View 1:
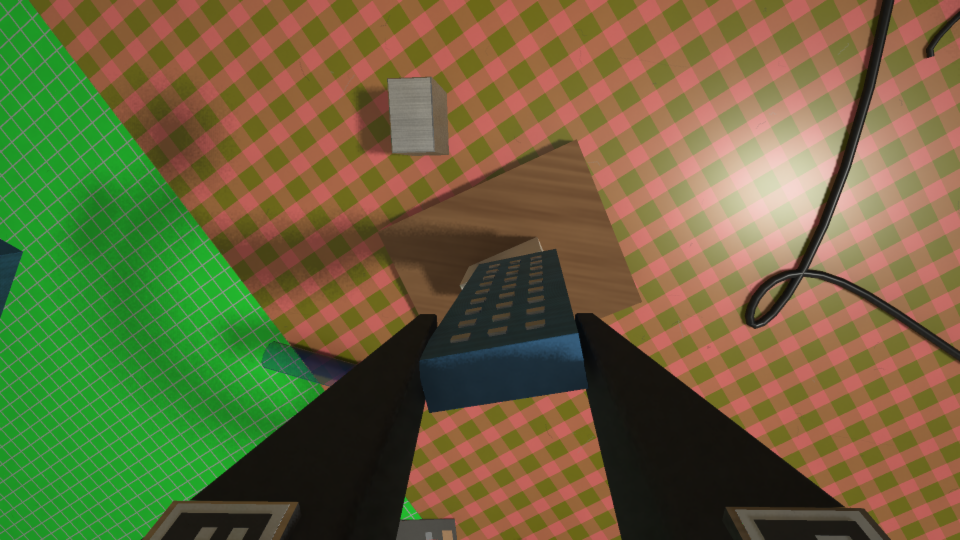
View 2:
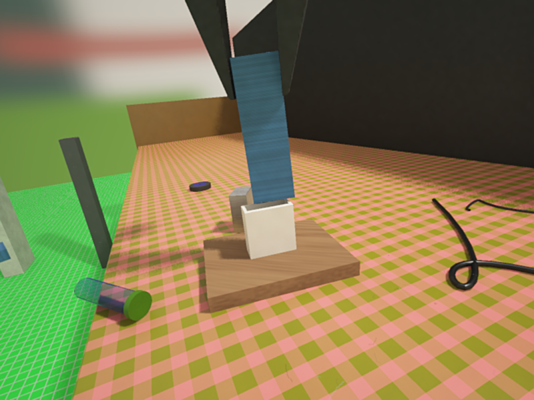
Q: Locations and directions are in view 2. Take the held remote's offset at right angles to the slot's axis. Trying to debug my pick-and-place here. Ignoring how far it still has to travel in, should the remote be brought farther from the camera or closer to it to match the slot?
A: Closer
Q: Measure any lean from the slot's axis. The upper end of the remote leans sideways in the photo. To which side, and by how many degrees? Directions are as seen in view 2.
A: Left, 2°
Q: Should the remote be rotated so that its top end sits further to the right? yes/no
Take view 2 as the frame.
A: yes
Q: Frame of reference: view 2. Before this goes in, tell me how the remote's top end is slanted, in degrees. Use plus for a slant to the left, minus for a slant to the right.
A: +2°
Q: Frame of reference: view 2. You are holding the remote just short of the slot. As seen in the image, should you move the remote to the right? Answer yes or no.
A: No
